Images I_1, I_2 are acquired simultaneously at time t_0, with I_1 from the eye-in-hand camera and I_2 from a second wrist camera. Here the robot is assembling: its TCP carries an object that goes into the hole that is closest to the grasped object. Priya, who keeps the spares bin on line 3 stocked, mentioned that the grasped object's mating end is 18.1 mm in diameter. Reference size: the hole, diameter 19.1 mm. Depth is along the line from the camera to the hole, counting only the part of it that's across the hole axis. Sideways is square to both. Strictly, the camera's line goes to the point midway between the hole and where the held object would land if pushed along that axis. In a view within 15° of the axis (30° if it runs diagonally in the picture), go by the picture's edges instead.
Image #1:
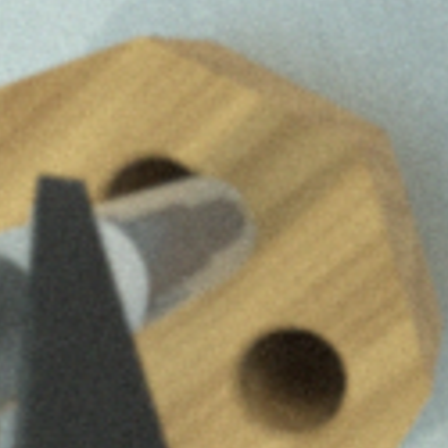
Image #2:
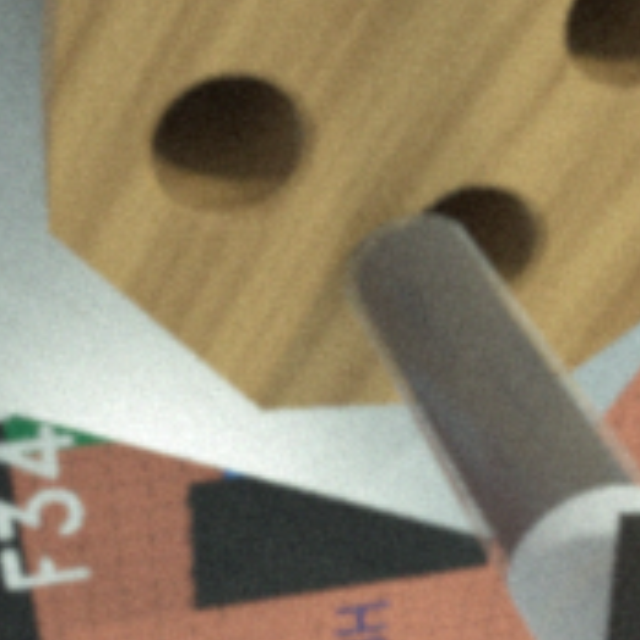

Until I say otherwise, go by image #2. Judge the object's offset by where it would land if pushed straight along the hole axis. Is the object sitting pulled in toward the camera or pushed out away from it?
Pulled in toward the camera, 4 mm.
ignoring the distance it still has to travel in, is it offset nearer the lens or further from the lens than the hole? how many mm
nearer the lens, 4 mm
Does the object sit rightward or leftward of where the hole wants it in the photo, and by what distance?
Leftward, 9 mm
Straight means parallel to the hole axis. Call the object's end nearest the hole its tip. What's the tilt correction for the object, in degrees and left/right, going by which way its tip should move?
2° right
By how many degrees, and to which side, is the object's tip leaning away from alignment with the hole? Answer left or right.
2 degrees, left
